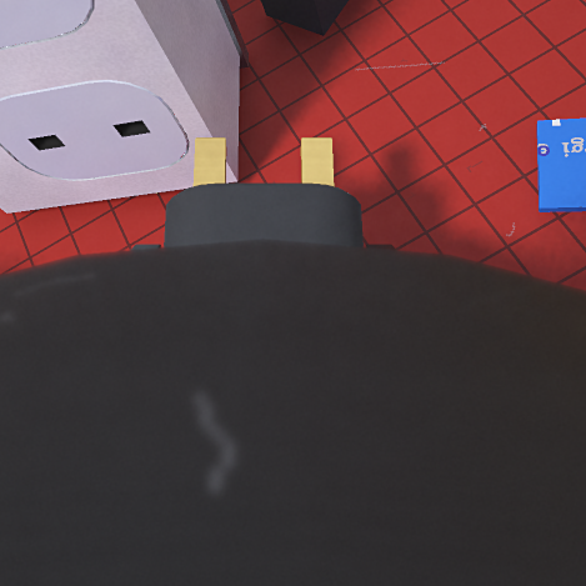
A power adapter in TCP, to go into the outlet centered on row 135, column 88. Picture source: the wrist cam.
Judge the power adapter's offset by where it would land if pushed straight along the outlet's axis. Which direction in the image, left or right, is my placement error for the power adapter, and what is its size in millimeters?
Right, 38.4 mm
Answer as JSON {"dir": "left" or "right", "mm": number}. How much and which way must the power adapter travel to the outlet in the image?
{"dir": "left", "mm": 38.4}
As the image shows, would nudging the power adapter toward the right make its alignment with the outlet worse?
Yes
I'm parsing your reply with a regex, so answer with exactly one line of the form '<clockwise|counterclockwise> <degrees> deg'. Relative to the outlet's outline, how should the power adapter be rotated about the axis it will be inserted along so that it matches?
counterclockwise 15 deg
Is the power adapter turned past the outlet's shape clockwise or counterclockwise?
clockwise
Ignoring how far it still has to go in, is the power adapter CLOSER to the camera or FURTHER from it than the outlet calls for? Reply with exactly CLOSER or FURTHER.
CLOSER
